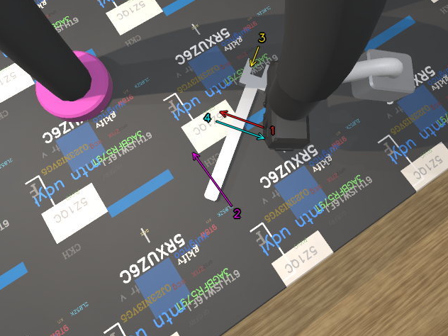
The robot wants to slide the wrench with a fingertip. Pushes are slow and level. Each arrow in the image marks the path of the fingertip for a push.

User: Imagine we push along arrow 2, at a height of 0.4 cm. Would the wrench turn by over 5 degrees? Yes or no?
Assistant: Yes
